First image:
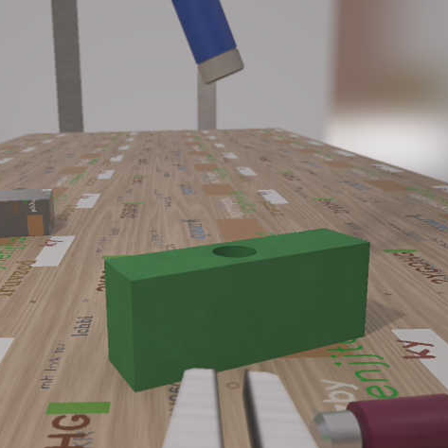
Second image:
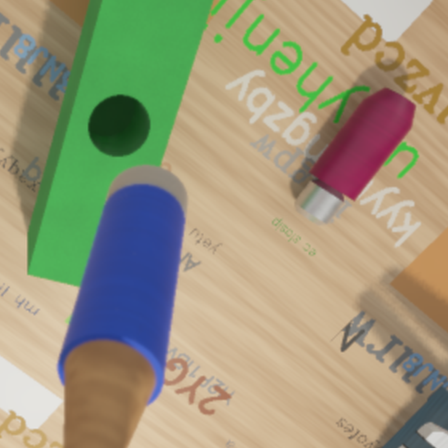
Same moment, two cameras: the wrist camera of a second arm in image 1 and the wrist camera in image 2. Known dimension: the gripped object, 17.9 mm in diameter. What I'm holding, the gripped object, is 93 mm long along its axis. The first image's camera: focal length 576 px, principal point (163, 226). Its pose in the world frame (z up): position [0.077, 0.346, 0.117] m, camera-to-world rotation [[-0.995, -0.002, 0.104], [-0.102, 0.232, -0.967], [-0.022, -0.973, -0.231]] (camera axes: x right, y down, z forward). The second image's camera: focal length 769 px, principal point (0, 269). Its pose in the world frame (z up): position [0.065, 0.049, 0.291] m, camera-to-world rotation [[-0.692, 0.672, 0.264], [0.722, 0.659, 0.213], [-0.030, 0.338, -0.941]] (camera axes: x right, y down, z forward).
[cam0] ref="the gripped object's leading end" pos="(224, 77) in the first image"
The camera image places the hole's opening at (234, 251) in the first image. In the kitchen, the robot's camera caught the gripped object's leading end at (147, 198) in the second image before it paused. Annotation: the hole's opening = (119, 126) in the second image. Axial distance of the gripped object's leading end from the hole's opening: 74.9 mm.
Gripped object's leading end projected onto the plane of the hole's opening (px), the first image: (224, 252)

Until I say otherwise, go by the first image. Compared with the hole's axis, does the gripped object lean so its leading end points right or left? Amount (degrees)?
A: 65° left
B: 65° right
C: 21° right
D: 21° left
C
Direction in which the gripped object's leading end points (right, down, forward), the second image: [0.26, -0.58, 0.77]

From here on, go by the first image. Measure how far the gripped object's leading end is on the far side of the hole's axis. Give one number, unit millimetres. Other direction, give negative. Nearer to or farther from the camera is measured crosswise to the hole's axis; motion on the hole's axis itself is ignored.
-1.4

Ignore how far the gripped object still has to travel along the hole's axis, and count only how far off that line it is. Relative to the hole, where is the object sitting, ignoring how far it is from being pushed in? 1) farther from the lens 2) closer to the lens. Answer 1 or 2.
2
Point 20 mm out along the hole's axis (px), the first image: (234, 207)
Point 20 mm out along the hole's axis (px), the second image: (127, 137)
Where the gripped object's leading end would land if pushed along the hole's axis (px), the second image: (112, 139)

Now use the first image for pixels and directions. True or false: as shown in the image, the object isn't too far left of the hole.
False

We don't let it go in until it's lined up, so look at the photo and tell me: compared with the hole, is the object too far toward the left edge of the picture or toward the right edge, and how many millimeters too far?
Toward the left edge, 4.3 mm
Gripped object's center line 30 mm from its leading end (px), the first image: (197, 6)

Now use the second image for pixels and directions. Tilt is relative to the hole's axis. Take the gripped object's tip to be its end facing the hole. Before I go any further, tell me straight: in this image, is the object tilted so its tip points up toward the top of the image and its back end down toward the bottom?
Yes

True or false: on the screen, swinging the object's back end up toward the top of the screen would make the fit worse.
False
